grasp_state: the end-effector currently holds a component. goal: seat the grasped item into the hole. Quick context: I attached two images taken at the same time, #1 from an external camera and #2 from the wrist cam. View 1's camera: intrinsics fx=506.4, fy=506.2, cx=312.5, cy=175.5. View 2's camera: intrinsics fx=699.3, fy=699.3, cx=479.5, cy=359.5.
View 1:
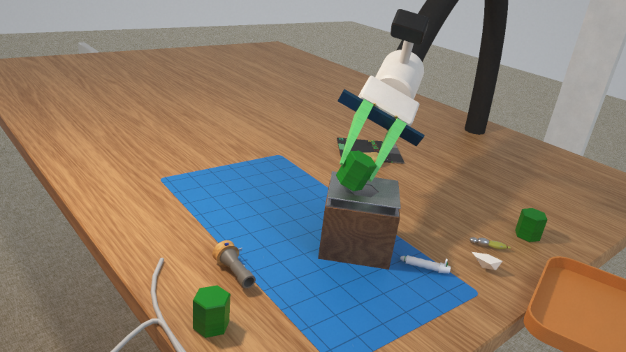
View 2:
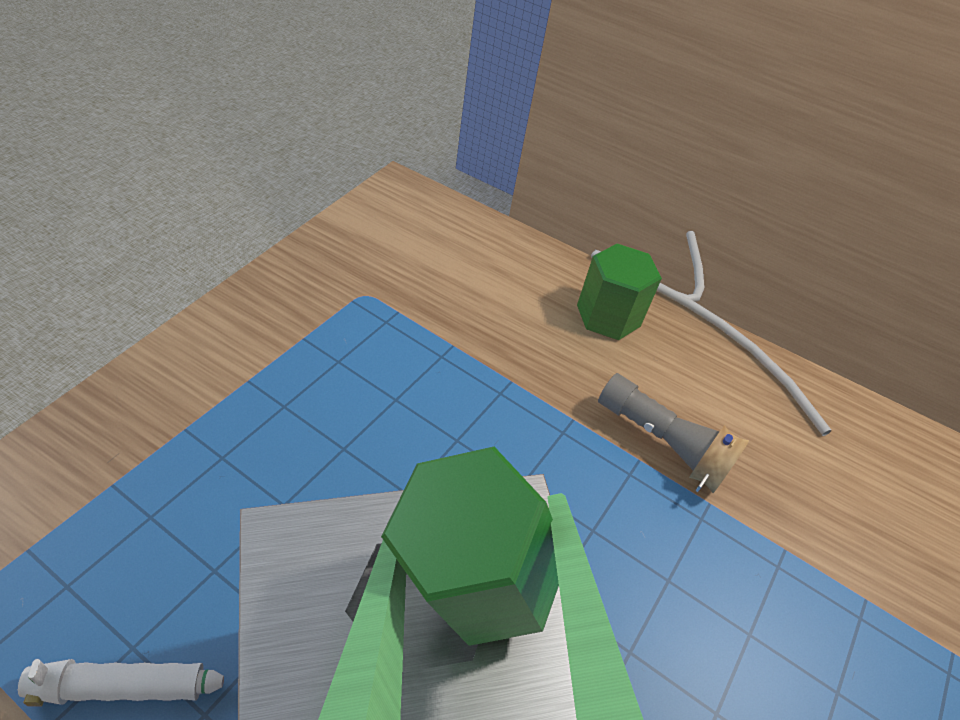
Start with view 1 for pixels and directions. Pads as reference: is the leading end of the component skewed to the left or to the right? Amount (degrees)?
0°
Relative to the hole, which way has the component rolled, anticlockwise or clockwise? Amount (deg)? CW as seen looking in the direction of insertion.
clockwise, 5°
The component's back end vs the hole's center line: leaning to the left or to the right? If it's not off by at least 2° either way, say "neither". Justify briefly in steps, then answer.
Leading end at [348, 183]
30 mm back along its center line: [360, 163]
If it were straight, that would be at [351, 161]
The difference has a component of 8.9 px to the right
At about 0.82 px/mm, that's 8.9 / 0.82 = 10.9 mm
Its back end leans asin(10.9 / 30) = 21° that way, so its leading end points to the left
Answer: right
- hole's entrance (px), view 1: [363, 189]
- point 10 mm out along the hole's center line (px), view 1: [364, 182]
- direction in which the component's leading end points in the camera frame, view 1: [-0.46, 0.79, 0.41]
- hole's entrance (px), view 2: [422, 599]
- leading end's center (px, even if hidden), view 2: [498, 575]
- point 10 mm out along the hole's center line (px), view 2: [425, 583]
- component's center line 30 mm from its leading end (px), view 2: [470, 532]
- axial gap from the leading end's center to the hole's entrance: 6.4 mm
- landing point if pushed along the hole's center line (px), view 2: [494, 586]
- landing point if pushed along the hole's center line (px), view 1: [347, 187]
